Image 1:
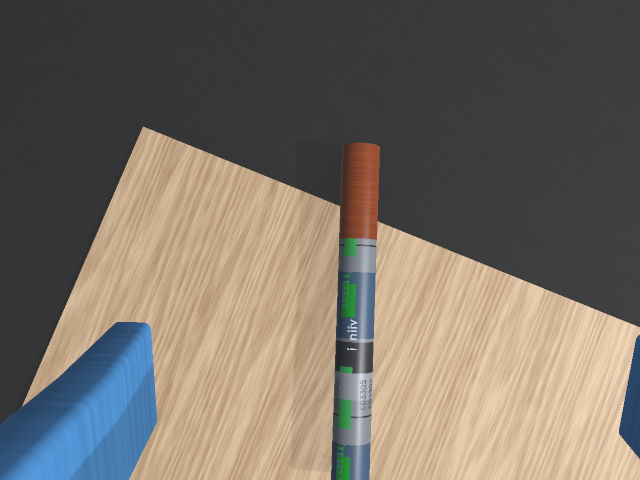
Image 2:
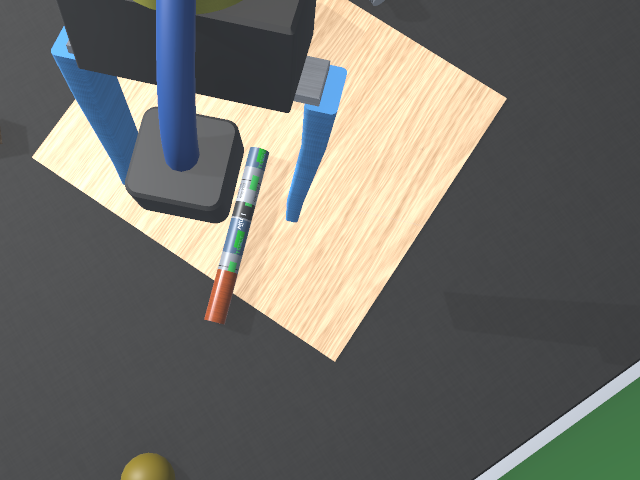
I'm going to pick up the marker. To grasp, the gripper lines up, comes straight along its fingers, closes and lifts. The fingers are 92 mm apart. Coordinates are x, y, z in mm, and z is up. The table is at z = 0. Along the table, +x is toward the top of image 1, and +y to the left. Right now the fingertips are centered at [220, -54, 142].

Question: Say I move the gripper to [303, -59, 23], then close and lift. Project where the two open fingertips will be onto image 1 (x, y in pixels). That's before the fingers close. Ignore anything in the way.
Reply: [255, 118] and [482, 122]

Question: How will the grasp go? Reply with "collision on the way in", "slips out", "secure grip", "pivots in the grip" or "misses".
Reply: misses

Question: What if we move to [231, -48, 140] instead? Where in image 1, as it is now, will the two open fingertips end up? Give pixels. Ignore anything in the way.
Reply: [127, 317] and [587, 326]

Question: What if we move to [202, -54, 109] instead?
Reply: [191, 424] and [559, 432]
